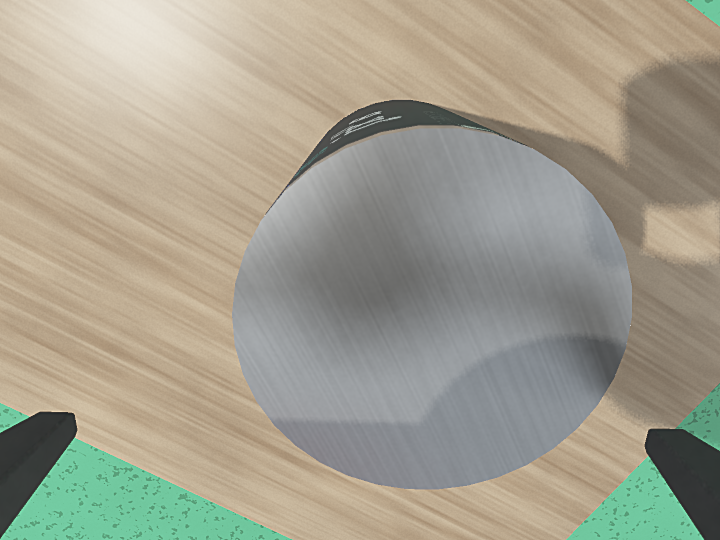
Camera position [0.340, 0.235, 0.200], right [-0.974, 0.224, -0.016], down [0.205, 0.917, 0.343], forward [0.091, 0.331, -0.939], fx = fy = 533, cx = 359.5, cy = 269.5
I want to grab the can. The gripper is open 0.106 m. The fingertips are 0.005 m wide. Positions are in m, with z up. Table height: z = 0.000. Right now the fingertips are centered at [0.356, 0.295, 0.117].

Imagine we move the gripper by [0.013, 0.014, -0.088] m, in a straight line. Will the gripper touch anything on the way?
Yes

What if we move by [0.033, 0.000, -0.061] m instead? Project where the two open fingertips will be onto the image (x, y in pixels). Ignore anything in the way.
[80, 316] and [434, 326]
